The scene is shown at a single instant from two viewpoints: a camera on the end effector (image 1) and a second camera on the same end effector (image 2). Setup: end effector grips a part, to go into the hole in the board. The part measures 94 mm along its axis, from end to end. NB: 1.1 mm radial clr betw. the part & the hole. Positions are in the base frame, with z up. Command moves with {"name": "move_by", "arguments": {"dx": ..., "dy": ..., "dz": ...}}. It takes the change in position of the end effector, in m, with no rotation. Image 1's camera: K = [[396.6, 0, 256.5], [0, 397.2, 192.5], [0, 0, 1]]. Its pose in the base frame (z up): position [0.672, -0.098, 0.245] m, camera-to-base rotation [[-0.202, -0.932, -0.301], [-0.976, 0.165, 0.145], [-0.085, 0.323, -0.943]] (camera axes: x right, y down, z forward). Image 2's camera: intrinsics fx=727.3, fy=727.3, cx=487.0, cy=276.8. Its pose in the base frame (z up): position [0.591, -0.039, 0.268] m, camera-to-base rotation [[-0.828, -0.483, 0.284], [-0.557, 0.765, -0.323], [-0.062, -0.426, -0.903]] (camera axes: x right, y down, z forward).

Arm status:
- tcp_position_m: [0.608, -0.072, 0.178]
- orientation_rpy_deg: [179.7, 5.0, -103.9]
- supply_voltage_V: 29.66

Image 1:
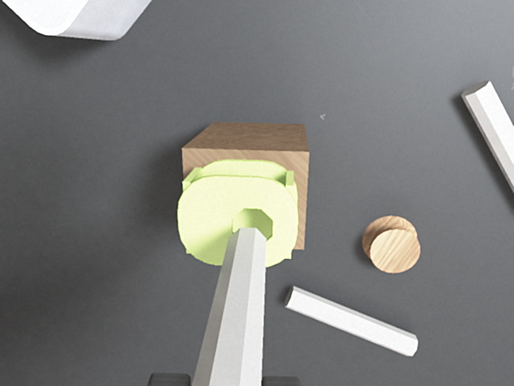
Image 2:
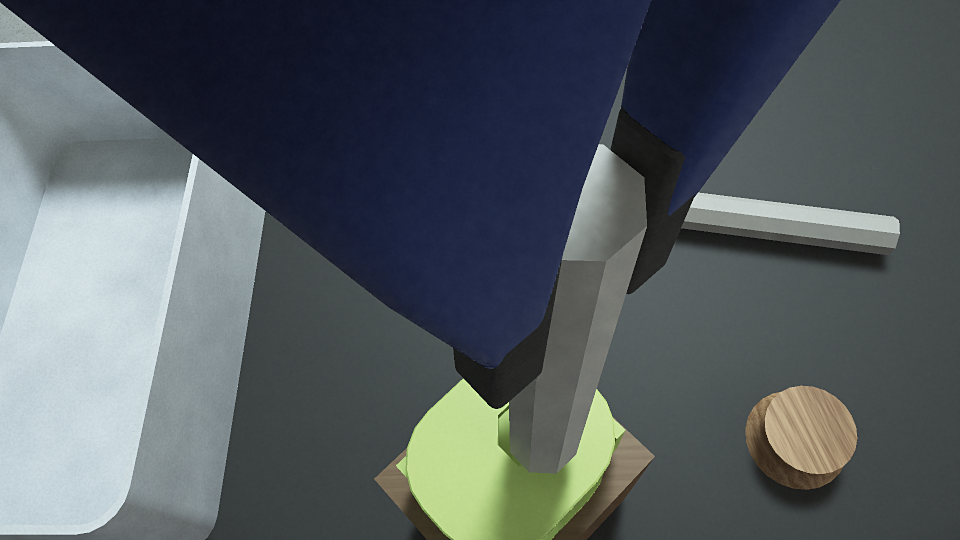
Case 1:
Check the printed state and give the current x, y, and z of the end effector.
[0.608, -0.072, 0.178]
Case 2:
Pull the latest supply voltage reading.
29.66 V
